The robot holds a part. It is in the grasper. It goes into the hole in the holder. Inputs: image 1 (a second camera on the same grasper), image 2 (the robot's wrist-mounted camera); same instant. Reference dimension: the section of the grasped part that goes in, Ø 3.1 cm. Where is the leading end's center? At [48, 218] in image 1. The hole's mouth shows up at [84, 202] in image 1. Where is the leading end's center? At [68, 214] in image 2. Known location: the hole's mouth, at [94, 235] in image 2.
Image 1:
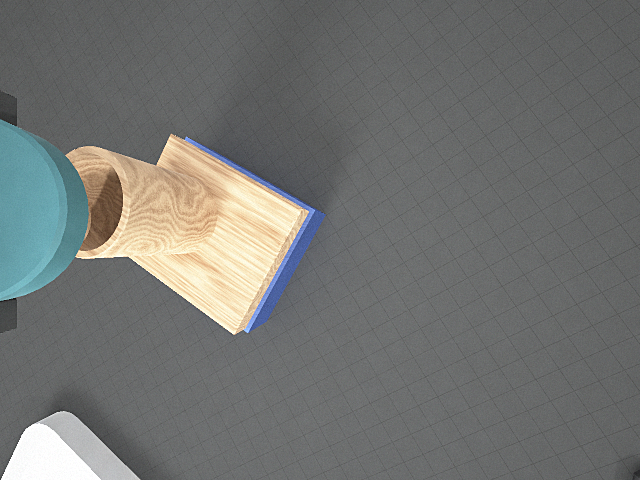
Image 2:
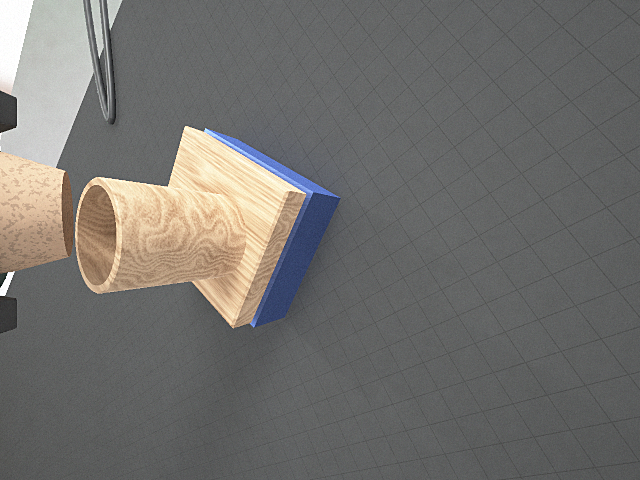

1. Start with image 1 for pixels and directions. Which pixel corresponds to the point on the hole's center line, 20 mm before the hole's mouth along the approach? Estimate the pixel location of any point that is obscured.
[3, 191]
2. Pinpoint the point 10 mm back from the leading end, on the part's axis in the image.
[17, 215]
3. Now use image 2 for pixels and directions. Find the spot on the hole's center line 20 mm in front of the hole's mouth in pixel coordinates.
[1, 235]
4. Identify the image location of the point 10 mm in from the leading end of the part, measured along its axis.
[18, 213]
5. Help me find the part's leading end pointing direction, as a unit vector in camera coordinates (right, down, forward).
[0.82, -0.02, 0.57]
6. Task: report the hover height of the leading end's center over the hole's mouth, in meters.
0.0076
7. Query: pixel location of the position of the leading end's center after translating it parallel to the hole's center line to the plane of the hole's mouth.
[99, 216]
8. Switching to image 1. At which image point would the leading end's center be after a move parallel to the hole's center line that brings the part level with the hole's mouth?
[74, 220]
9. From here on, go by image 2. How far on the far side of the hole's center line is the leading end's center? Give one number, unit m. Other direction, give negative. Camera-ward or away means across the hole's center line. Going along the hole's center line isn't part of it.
-0.0037
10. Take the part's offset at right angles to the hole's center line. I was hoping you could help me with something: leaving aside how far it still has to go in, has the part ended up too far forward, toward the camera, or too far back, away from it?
forward
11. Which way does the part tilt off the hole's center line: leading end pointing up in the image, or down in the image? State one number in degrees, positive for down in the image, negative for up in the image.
-2
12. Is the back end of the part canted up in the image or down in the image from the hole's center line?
down
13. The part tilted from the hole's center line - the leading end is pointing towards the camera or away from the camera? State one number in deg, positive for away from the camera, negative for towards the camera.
-20
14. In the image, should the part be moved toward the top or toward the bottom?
Bottom
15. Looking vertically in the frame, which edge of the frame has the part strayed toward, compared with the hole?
The top edge
